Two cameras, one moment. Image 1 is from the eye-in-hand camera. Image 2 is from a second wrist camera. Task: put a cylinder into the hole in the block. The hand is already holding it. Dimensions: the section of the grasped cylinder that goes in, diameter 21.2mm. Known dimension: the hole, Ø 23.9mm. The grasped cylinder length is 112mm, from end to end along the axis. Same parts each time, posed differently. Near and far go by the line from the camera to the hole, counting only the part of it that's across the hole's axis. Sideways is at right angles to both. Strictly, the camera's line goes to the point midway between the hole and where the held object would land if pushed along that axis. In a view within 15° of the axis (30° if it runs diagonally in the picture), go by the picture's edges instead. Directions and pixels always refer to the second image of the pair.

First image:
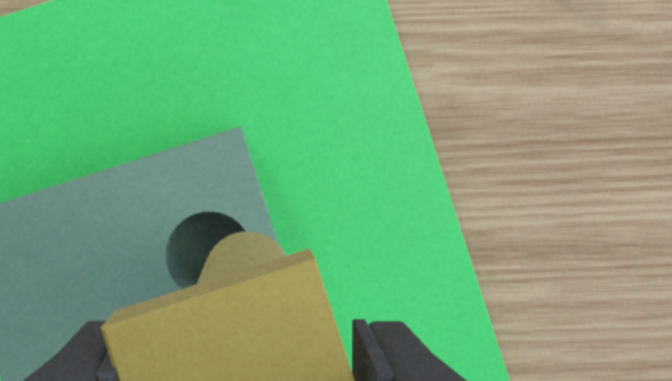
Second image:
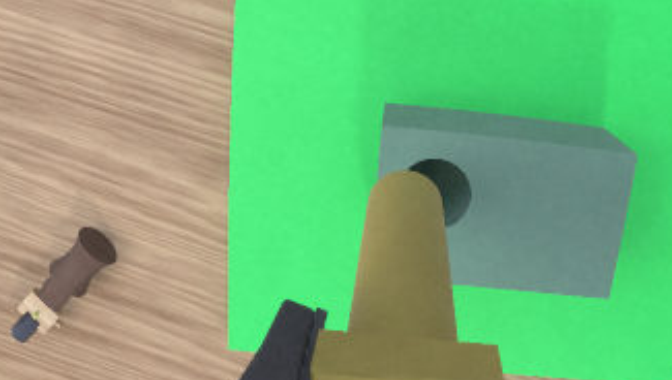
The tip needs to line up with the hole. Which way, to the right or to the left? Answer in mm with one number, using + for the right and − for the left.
8.9
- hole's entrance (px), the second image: (433, 194)
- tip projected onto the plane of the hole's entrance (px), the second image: (404, 180)
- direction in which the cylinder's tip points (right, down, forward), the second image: [0.05, -0.46, 0.89]

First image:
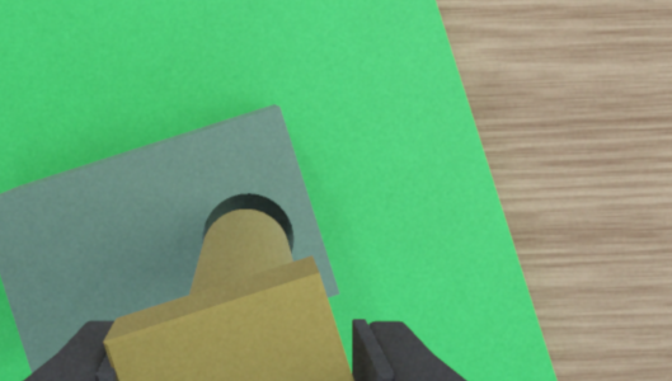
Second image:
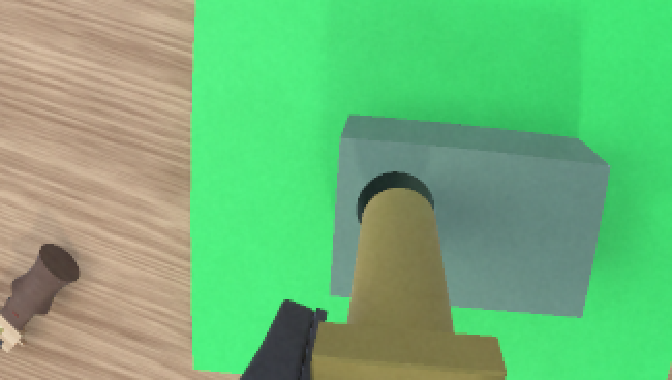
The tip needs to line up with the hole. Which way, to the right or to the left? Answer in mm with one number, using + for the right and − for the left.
-0.9
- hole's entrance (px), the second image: (395, 209)
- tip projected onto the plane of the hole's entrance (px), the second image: (398, 208)
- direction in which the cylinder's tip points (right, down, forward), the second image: [0.03, -0.40, 0.91]

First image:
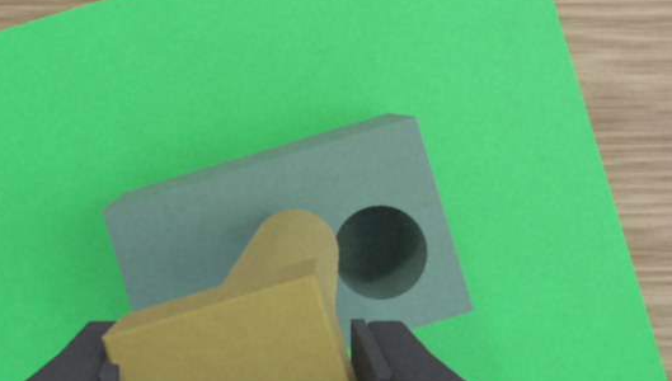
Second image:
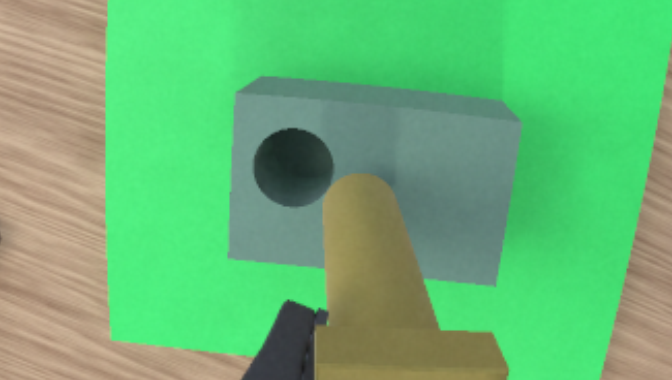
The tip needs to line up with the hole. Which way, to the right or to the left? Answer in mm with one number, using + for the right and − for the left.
-22.0
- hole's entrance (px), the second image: (293, 168)
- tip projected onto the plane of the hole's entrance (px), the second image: (361, 200)
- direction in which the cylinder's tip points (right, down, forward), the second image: [-0.08, -0.44, 0.89]

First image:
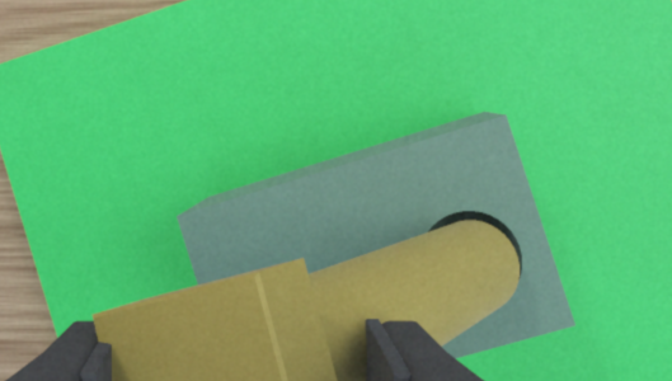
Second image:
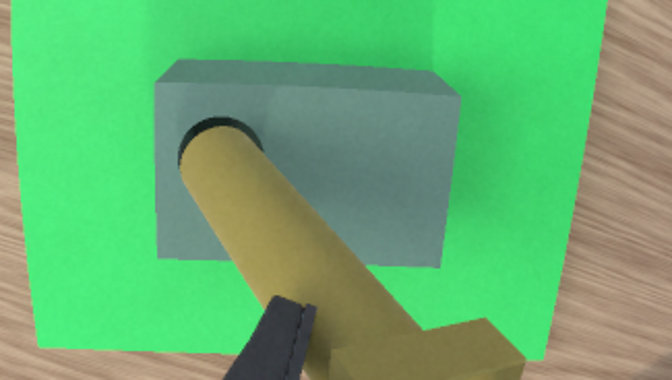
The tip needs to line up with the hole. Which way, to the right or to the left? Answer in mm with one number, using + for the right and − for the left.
0.2
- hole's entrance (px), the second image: (220, 158)
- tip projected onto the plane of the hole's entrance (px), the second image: (220, 158)
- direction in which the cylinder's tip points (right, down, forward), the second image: [-0.46, -0.54, 0.71]

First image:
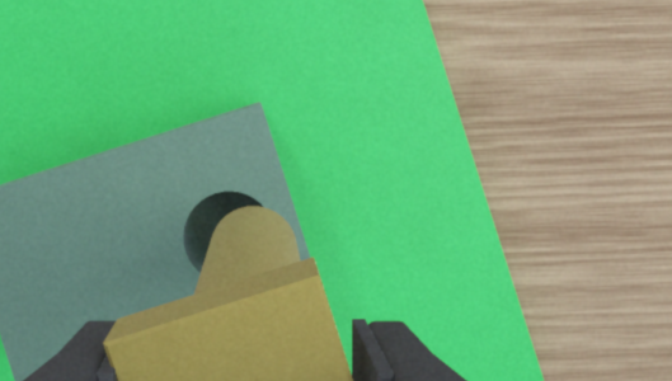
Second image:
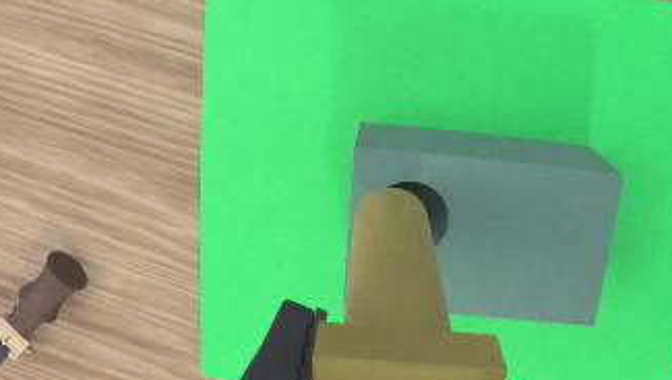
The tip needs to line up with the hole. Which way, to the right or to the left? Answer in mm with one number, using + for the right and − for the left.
5.4
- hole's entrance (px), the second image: (409, 219)
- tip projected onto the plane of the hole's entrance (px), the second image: (391, 209)
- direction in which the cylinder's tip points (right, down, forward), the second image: [0.01, -0.40, 0.92]

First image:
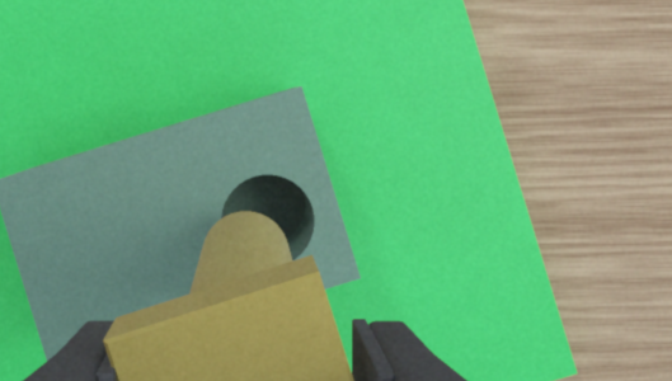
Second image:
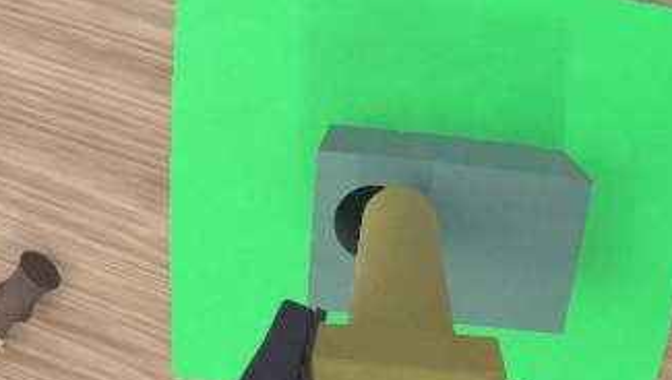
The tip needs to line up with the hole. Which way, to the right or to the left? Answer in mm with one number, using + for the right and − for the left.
-7.6
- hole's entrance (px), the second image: (373, 223)
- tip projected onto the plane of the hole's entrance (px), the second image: (399, 211)
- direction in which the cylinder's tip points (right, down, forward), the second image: [0.03, -0.41, 0.91]
